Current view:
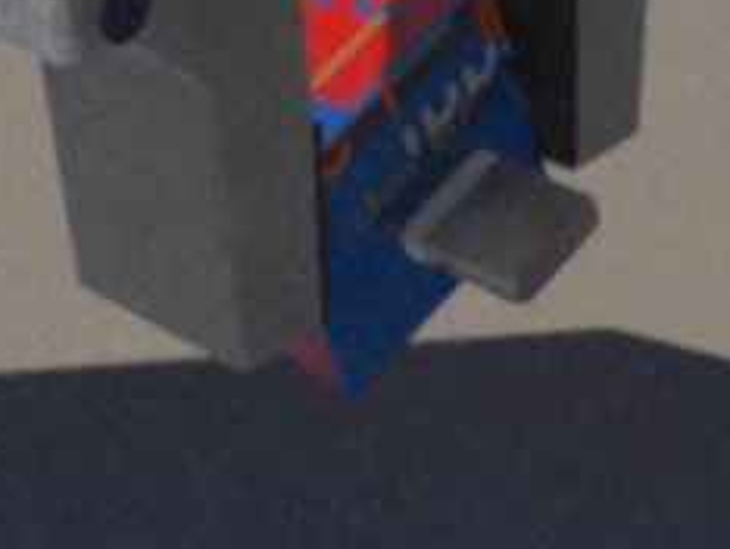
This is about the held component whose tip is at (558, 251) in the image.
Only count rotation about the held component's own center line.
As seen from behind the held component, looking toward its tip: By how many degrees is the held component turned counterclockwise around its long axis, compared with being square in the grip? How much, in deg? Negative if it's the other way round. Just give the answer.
-19
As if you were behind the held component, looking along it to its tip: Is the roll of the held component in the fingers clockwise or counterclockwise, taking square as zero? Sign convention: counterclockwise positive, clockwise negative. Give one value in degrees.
-19
